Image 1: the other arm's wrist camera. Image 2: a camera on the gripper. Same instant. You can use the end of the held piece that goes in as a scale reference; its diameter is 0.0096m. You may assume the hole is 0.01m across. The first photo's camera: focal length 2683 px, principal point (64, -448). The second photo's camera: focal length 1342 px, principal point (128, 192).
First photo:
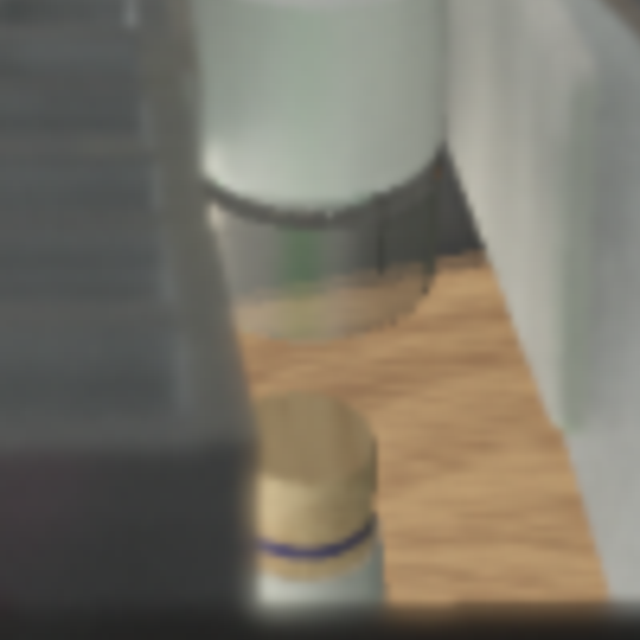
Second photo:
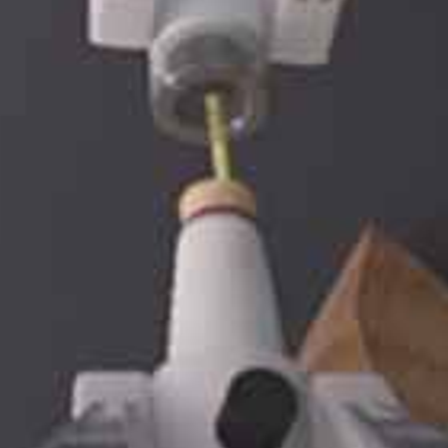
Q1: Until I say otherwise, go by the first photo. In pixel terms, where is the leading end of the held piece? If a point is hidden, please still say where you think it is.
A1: (302, 437)
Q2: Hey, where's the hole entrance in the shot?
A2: (300, 263)
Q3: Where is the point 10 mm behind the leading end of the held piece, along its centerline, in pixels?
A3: (298, 565)
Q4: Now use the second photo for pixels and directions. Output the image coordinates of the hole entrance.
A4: (211, 107)
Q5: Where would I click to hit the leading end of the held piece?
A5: (217, 201)
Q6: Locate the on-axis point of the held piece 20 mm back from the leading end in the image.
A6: (225, 330)
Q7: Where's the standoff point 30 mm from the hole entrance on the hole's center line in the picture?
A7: (221, 289)
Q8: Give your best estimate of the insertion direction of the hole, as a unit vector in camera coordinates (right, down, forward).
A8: [0.00, -0.78, 0.63]
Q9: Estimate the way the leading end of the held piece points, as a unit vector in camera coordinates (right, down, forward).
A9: [0.00, -0.78, 0.63]
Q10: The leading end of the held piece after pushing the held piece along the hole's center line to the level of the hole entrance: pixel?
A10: (212, 118)
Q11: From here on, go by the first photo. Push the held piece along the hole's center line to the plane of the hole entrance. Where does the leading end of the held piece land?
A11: (308, 241)
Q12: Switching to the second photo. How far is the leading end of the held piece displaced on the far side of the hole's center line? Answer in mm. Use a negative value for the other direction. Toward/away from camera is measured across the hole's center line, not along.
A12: +2
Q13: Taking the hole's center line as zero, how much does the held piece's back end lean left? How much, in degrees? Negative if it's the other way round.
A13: 0.0
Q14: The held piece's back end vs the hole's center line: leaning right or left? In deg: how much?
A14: 0.0°
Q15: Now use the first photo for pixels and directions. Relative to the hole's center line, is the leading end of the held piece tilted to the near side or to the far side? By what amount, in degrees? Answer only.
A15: 0.0°
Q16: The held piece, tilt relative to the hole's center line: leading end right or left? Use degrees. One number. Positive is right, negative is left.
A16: 0.0
